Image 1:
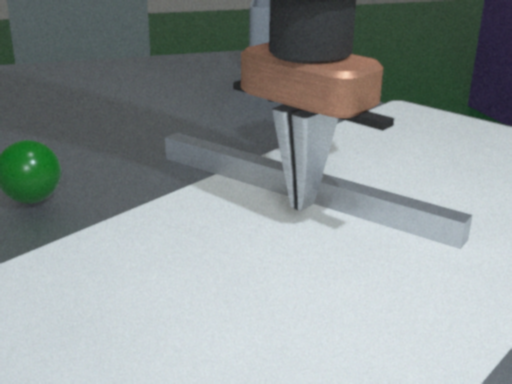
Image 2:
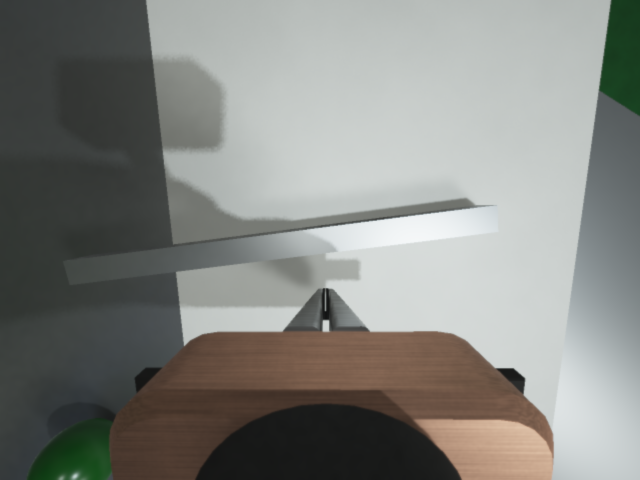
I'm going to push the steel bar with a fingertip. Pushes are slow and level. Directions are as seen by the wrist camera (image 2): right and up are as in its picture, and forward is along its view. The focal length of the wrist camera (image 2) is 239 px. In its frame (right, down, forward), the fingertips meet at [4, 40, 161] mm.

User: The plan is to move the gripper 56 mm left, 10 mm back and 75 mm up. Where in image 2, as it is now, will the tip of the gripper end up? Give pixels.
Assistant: [237, 184]

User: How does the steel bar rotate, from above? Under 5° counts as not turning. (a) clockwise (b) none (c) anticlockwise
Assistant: c

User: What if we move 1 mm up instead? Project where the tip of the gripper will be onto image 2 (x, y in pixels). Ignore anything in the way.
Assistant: [325, 297]

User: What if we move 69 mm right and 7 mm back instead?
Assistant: [432, 302]
